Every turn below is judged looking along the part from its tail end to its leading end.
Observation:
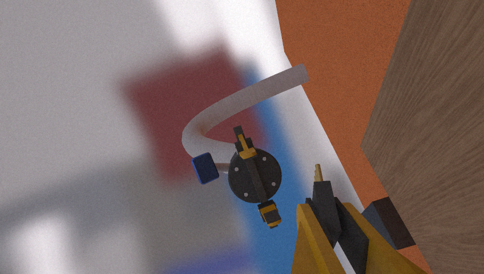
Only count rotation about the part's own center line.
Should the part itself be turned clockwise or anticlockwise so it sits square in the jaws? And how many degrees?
Clockwise, 9°
